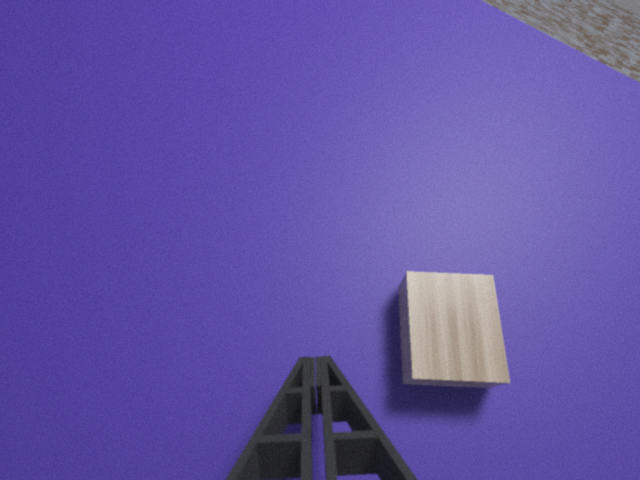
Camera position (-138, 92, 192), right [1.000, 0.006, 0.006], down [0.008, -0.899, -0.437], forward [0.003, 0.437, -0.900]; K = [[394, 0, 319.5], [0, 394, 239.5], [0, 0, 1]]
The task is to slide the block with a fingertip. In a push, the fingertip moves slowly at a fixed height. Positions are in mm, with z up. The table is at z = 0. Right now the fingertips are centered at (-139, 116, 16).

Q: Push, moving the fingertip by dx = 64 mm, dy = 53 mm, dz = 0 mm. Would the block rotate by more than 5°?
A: Yes

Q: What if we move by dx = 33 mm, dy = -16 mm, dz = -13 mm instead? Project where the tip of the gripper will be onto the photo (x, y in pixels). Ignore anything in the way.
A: (390, 411)

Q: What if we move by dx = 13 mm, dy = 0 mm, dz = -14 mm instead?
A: (344, 374)

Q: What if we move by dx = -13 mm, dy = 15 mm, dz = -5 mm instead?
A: (287, 338)

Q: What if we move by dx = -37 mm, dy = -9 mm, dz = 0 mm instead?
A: (227, 391)

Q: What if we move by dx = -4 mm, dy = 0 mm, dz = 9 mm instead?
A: (306, 367)
